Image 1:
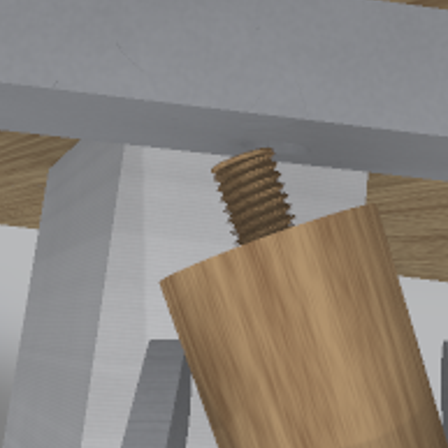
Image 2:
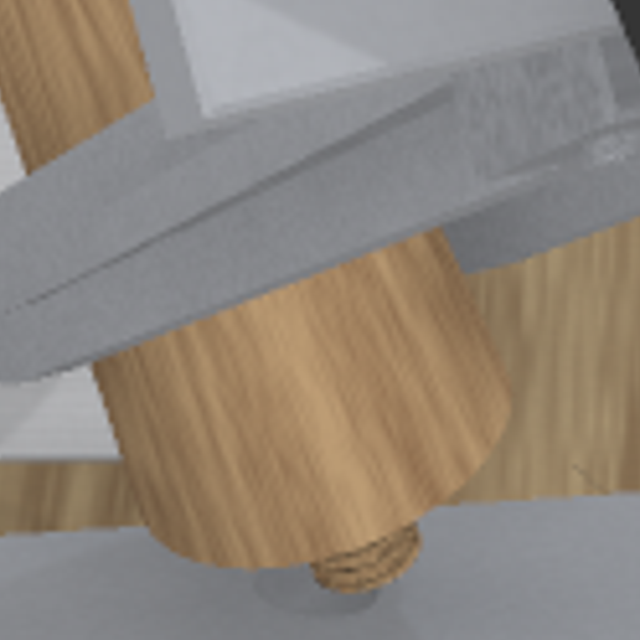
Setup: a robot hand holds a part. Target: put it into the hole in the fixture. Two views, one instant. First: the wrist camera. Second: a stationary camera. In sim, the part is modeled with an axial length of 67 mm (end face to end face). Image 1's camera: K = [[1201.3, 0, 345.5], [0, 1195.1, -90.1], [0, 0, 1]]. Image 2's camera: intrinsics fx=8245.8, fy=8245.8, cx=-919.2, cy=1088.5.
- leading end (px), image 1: (241, 158)
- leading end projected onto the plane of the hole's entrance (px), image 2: (366, 578)
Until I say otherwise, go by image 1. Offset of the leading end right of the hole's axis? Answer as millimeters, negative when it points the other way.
-3.9
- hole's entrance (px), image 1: (275, 147)
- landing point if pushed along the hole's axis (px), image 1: (243, 144)
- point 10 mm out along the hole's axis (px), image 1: (266, 234)
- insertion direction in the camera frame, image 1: [0.08, -0.93, 0.36]
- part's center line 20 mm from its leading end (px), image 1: (296, 326)
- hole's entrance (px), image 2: (316, 587)
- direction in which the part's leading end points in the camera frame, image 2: [0.39, 0.72, 0.57]
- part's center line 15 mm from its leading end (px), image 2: (301, 388)
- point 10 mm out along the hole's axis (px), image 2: (329, 456)
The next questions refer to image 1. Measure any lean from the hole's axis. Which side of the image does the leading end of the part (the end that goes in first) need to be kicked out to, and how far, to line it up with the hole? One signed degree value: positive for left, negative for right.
-24°
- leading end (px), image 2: (368, 558)
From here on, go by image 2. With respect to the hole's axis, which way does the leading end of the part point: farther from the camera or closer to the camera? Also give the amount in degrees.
11 degrees farther
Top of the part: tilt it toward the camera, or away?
Away
